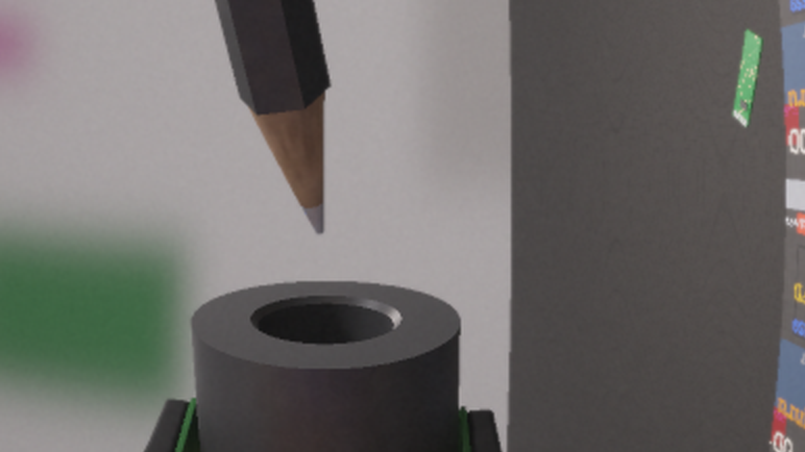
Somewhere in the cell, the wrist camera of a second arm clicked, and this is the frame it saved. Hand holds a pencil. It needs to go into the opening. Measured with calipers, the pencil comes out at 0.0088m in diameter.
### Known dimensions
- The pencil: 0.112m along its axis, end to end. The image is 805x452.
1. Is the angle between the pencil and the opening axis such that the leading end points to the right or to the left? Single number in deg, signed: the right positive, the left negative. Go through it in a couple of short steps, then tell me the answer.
Leading end at x=320, y=232
20 mm back along its center line: x=277, y=61
If it were straight, that would be at x=319, y=39
The difference has a component of 38.8 px to the left
At about 10.34 px/mm, that's 38.8 / 10.34 = 3.8 mm
Its back end leans asin(3.8 / 20) = 11° that way, so its leading end points to the right
=> 11
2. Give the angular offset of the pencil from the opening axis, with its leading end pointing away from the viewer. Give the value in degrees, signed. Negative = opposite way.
26
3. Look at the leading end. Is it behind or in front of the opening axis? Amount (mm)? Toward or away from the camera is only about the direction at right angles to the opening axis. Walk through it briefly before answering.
Leading end at x=320, y=232, opening at x=325, y=317
Gap along the axis ≈ 12.8 mm
Pushed straight in, it lands at x=322, y=345
Its miss has a component of 28.0 px toward the viewer
Scale that way ≈ 3.01 px/mm
Offset = 28.0 / 3.01 = 9.3 mm
=> 9.3 mm in front
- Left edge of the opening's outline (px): x=257, y=317
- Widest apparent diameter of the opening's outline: 136 px
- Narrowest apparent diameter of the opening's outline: 44 px
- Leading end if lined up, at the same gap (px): x=324, y=214
